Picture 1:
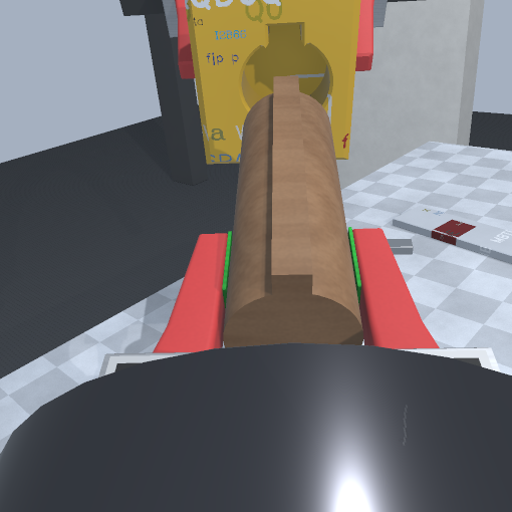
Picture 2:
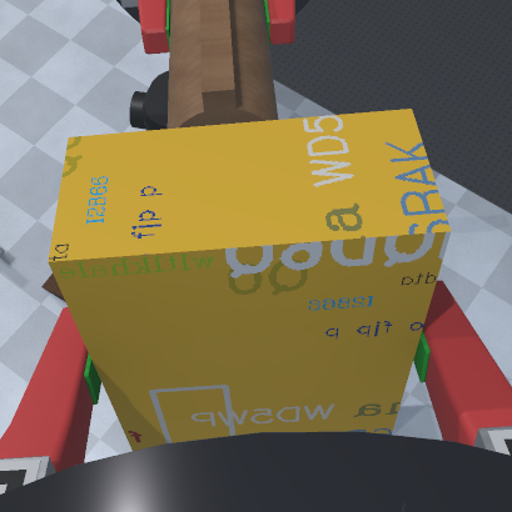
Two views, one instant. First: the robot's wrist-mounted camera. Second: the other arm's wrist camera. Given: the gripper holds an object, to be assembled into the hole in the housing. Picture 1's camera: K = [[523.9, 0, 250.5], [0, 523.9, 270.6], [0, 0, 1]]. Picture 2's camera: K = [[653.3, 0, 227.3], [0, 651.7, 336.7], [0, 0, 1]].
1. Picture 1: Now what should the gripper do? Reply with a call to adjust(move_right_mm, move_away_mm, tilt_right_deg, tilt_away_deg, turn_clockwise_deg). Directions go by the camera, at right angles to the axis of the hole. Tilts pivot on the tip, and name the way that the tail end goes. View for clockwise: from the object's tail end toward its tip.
adjust(0.1, -1.5, 0, 0, 0)
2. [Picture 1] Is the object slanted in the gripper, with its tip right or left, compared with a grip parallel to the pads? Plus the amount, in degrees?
0°
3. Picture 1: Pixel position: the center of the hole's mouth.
[285, 85]
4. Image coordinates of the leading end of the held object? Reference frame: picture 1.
[286, 133]
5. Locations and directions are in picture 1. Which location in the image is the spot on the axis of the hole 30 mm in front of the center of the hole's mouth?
[286, 129]
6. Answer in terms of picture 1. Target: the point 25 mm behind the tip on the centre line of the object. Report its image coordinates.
[288, 180]
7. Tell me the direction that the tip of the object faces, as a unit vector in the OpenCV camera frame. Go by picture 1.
[0.04, -0.68, 0.73]
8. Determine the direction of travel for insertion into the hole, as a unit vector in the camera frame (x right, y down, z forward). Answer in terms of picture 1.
[0.04, -0.68, 0.73]
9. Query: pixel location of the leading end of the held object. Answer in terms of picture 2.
[224, 158]
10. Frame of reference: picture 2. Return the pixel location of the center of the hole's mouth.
[228, 249]
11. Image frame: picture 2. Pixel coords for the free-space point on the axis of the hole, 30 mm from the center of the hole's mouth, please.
[223, 150]
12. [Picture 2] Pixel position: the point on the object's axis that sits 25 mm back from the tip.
[221, 91]
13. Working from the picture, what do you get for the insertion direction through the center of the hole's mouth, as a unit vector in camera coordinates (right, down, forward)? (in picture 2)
[0.04, 0.82, -0.58]
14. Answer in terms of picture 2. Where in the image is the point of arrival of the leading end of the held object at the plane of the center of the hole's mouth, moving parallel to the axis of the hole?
[229, 255]
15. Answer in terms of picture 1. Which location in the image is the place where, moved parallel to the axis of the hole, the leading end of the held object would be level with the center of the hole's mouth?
[285, 90]
